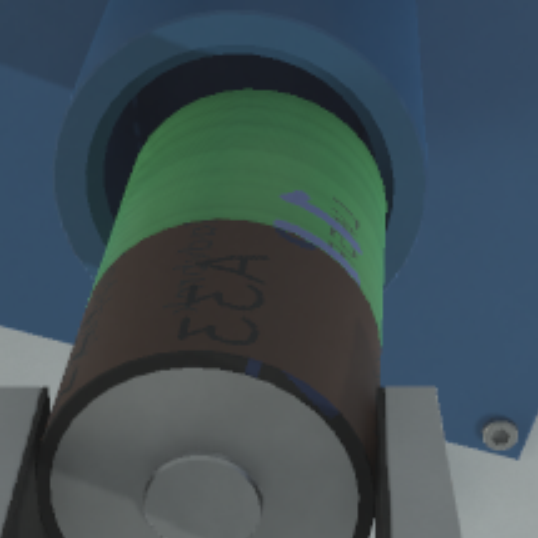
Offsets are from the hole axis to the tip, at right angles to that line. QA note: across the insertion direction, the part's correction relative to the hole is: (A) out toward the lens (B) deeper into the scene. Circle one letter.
A
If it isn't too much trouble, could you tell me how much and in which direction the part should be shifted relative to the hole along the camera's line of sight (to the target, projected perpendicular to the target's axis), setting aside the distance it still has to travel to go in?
1.9 mm toward the camera
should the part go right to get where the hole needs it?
no
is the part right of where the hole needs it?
yes
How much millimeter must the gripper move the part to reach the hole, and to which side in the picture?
2.5 mm to the left
